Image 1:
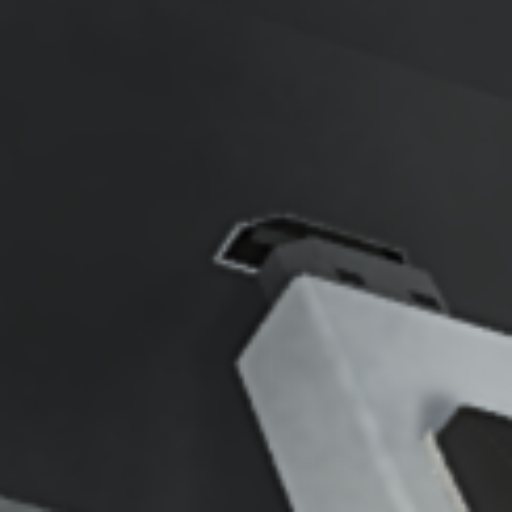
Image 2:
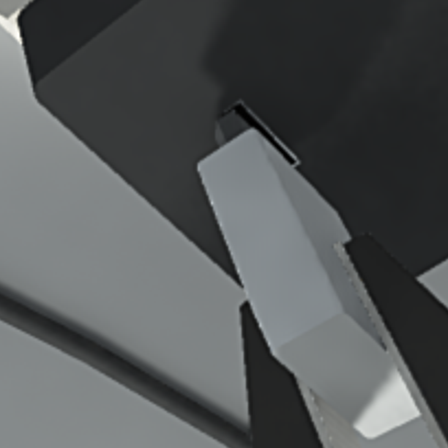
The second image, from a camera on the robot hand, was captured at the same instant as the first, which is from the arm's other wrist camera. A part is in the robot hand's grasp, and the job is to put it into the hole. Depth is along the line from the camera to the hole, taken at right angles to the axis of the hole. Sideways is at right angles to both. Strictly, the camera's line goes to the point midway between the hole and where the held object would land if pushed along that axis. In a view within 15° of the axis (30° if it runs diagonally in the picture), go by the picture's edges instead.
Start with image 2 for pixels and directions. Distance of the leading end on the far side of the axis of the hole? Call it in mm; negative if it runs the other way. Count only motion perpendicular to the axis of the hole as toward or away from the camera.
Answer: -1.5

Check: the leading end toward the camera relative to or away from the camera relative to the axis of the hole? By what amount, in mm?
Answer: 1.5 mm toward

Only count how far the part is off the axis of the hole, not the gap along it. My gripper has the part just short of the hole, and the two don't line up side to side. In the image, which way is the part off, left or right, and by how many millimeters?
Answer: Left, 1.0 mm

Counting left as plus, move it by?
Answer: -1.0 mm

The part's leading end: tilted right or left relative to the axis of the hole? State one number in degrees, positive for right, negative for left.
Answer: +2

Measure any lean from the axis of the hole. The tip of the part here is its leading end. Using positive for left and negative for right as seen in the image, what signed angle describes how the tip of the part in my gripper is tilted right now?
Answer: -2°
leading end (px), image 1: (353, 274)
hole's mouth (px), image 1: (322, 259)
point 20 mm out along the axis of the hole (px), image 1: (406, 453)
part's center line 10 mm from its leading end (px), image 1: (397, 364)
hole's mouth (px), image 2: (253, 143)
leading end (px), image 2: (247, 146)
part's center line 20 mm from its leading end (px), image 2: (294, 245)
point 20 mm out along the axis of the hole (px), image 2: (305, 236)
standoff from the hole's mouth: 1.8 mm
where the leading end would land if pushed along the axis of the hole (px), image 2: (243, 139)
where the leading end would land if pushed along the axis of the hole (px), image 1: (346, 259)

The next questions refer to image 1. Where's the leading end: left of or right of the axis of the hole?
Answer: right

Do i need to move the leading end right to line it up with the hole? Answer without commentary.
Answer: no
